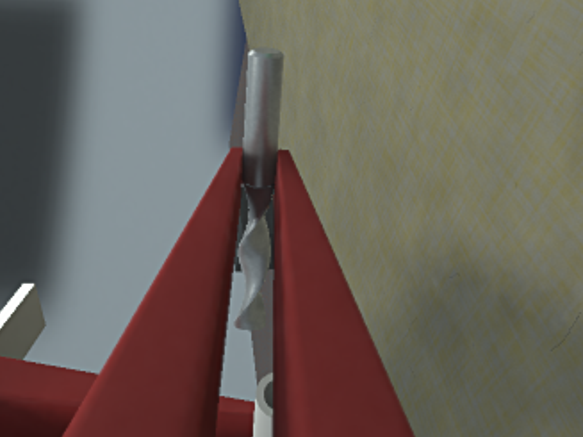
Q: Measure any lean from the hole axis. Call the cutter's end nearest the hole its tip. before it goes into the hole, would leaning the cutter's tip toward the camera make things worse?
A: yes
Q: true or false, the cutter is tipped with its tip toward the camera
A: true
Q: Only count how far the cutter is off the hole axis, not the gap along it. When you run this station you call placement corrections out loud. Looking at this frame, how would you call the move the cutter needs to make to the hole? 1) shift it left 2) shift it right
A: 2
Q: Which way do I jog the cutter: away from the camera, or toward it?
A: toward
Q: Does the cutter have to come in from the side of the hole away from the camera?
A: Yes
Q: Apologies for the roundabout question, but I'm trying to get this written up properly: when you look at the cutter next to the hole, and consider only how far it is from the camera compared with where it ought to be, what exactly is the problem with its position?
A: It's too far from the camera
